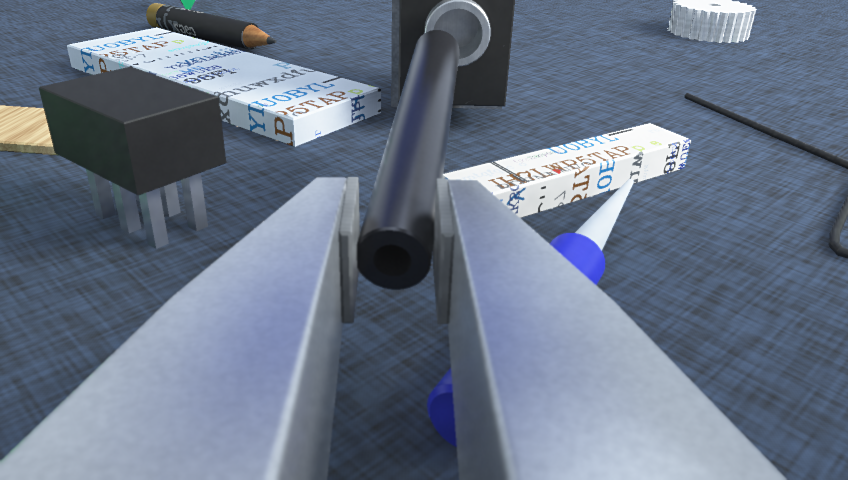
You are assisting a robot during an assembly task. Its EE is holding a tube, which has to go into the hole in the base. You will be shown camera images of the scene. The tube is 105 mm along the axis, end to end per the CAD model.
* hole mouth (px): (457, 34)
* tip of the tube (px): (437, 52)
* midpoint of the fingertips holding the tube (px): (396, 219)
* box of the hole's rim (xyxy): [433, 8, 482, 58]
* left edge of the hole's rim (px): (432, 34)
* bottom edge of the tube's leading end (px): (437, 73)
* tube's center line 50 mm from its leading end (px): (421, 123)

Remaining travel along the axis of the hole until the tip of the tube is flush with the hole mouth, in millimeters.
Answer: Hard to tell from nearly end-on: about 16 to 41 mm. A look from the side would settle it.
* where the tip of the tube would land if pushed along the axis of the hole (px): (433, 30)

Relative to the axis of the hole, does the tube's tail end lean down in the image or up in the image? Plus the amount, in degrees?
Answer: down, 4 degrees

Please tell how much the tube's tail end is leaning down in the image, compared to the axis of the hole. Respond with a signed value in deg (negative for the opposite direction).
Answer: 4

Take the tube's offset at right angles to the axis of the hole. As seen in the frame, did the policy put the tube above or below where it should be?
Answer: Above

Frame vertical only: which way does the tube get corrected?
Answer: Toward the bottom
